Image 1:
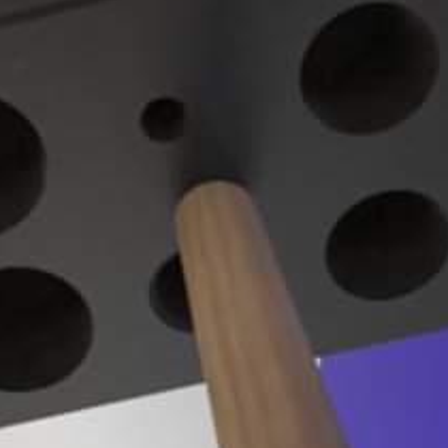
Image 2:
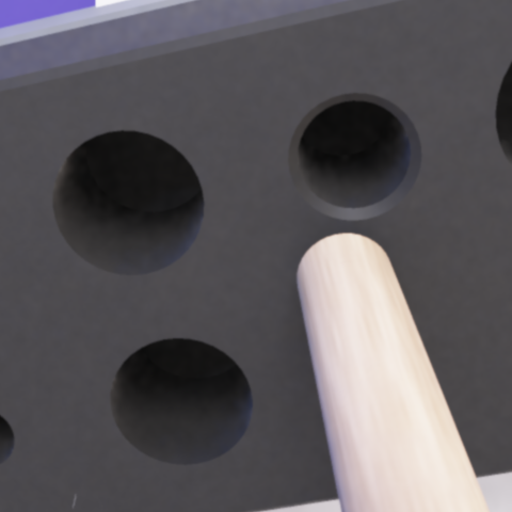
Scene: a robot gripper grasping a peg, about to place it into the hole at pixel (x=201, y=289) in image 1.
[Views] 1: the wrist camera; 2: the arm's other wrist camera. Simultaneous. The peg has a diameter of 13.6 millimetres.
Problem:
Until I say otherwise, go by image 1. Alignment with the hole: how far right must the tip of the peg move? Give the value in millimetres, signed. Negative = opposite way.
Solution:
-6
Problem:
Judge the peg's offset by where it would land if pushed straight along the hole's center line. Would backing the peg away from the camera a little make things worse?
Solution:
No
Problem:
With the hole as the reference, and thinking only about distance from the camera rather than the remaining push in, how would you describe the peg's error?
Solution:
Closer to the camera than the target
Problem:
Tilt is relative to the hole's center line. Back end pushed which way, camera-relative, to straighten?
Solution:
Away from the camera.
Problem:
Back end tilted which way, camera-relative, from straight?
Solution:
Toward the camera.
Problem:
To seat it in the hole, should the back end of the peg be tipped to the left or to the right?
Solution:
right
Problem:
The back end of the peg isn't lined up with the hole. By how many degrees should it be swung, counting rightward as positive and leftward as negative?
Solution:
+2.5°
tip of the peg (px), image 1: (216, 219)
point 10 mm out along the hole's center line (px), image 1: (211, 322)
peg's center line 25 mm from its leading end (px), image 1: (238, 296)
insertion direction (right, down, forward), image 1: [-0.05, -0.43, 0.90]
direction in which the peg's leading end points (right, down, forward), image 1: [0.02, -0.39, 0.92]
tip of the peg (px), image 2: (344, 277)
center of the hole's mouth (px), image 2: (354, 158)
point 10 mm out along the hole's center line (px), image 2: (359, 178)
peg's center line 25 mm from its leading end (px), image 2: (369, 364)
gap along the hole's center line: 4 mm
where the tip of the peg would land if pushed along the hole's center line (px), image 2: (342, 265)
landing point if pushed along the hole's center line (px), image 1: (211, 206)
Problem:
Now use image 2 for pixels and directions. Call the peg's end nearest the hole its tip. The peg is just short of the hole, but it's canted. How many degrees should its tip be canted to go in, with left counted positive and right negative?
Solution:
-2.8°
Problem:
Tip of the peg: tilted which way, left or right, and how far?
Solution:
2.8° to the left
